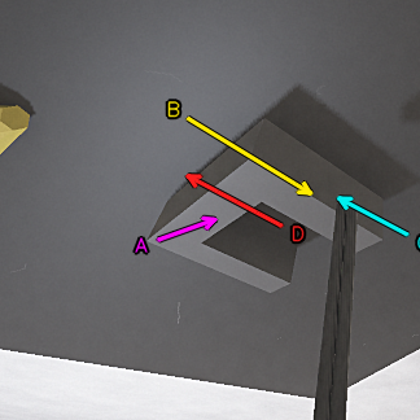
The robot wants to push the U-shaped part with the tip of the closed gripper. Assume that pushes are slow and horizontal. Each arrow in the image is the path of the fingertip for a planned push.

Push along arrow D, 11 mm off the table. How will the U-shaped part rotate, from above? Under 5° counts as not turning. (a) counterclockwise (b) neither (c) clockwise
b
